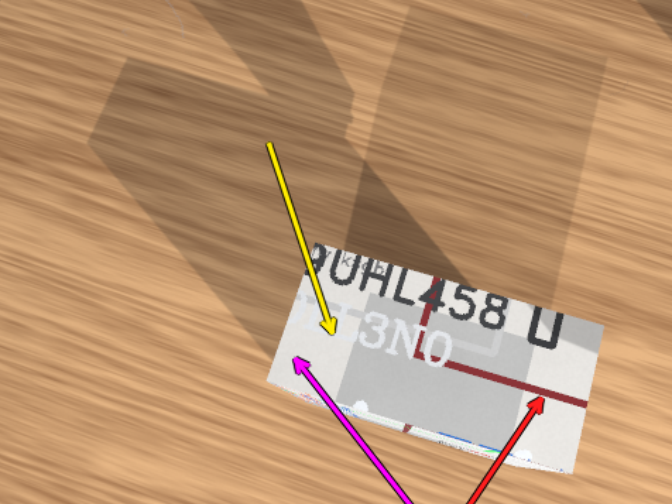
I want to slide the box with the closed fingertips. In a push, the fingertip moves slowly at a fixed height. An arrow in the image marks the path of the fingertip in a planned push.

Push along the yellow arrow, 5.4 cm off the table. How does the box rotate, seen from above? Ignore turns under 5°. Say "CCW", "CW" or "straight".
CCW
